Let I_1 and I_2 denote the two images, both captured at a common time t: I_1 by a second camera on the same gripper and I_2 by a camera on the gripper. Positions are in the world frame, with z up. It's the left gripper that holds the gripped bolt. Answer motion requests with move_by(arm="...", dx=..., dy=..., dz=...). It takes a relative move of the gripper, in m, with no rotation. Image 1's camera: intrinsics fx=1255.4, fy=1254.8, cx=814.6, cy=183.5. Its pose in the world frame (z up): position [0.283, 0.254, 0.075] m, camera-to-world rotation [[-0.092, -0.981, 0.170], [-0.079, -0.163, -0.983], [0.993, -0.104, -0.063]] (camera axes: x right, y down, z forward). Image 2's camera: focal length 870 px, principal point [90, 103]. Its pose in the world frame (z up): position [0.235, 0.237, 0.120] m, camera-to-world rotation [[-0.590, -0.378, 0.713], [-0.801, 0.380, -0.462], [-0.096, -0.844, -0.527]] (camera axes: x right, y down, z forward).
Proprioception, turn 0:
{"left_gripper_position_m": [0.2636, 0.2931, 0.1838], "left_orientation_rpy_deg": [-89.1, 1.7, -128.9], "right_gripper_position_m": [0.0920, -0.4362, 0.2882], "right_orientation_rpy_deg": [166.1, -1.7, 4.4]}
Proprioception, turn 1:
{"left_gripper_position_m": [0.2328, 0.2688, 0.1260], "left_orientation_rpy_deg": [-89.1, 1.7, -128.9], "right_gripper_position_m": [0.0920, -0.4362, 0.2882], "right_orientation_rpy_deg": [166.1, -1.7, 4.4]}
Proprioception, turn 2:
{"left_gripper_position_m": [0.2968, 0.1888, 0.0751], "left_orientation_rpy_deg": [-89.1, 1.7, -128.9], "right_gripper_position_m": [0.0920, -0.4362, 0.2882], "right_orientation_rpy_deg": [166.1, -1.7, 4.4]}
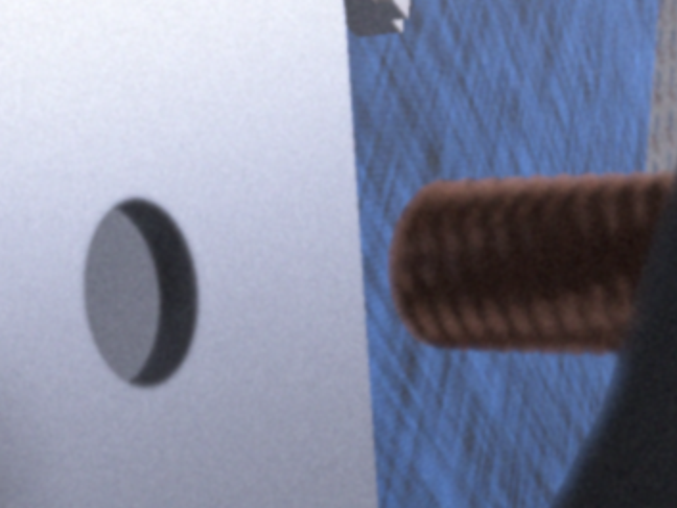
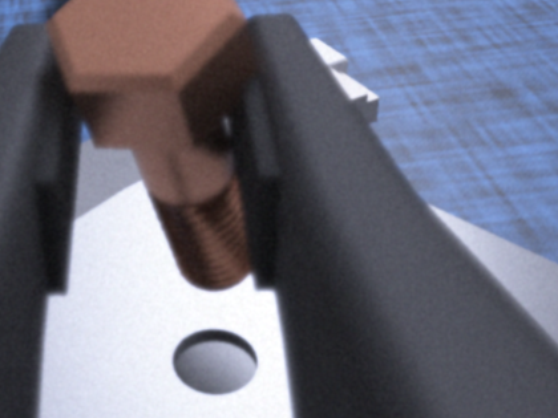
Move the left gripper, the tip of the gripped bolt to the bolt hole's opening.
move_by(arm="left", dx=0.0001, dy=0.0007, dz=-0.0175)
